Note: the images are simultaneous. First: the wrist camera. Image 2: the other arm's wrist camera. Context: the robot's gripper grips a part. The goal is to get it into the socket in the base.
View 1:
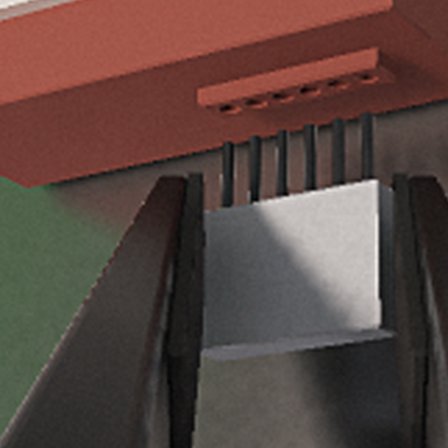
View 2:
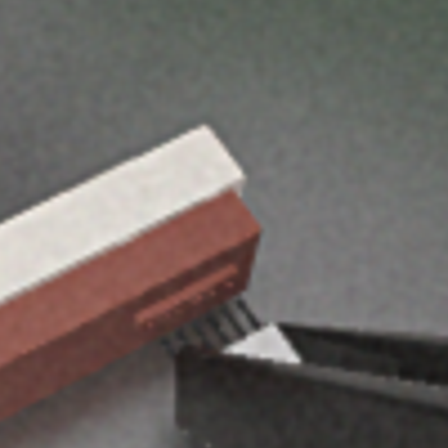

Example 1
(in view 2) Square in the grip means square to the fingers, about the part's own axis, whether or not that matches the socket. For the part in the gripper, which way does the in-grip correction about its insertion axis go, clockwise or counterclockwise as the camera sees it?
clockwise

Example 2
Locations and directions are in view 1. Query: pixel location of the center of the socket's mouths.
[296, 94]

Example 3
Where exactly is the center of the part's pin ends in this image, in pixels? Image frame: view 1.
[296, 129]

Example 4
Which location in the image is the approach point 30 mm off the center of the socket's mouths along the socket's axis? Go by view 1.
[296, 359]

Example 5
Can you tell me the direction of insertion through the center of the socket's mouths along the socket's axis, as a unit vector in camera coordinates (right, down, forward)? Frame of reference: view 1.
[0.00, -0.92, 0.40]

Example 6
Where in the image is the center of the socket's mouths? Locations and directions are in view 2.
[189, 303]

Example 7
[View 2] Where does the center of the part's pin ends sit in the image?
[201, 319]

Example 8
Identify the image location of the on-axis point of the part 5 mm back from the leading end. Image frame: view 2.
[214, 339]

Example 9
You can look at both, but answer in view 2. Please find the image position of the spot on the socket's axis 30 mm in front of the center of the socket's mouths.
[273, 426]

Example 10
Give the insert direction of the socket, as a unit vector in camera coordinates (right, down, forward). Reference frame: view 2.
[-0.50, -0.76, 0.42]

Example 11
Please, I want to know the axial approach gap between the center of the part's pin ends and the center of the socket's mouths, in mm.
4.3 mm

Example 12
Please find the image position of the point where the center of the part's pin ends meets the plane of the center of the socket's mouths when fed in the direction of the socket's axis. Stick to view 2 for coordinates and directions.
[189, 303]

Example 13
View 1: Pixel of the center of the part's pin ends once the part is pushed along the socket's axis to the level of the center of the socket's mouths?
[296, 93]
